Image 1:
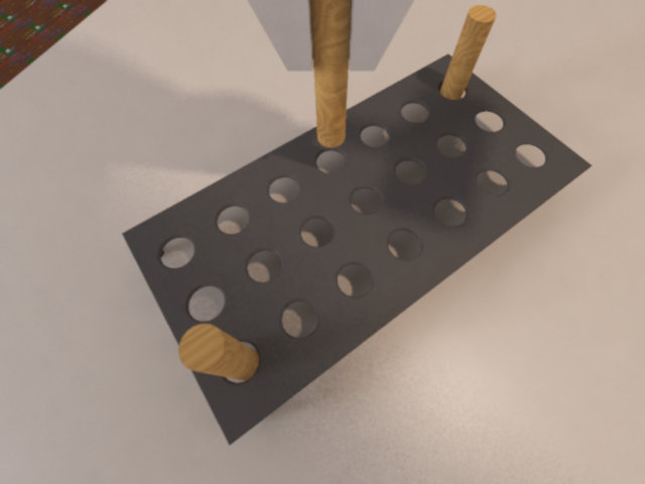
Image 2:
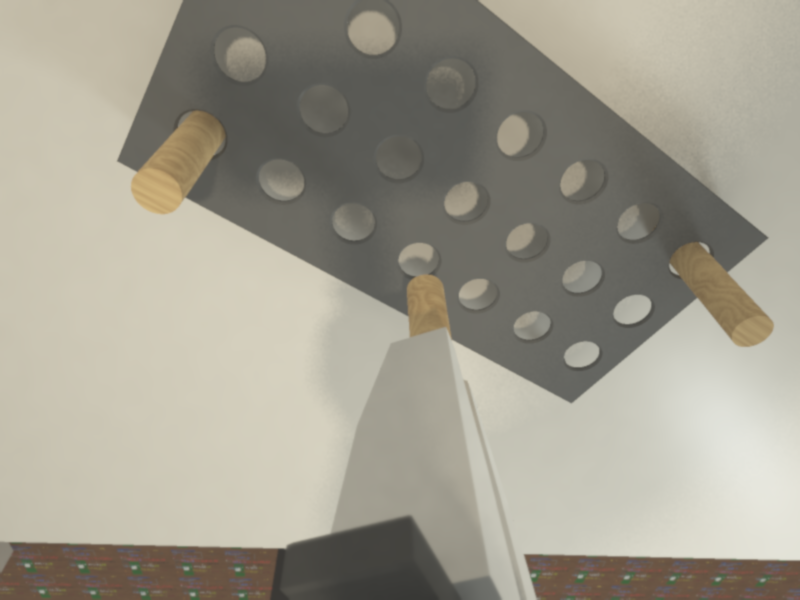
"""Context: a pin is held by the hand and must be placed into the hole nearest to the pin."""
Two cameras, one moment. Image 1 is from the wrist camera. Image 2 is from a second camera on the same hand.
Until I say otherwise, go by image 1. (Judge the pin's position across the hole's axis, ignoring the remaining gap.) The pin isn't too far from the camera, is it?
No, it isn't.
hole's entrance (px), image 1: (331, 160)
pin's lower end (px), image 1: (331, 136)
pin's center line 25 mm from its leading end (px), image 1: (331, 91)
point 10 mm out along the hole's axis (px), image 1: (331, 147)
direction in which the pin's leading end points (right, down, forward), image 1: [0.01, 0.43, 0.90]
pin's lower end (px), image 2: (425, 289)
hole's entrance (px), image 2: (418, 261)
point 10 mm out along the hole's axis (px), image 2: (420, 276)
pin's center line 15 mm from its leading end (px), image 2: (428, 317)
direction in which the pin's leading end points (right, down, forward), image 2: [-0.02, -0.58, 0.81]
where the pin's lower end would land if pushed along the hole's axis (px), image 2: (421, 260)
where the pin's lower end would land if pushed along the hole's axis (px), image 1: (331, 162)
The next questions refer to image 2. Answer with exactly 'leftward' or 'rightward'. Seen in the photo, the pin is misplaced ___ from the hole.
rightward
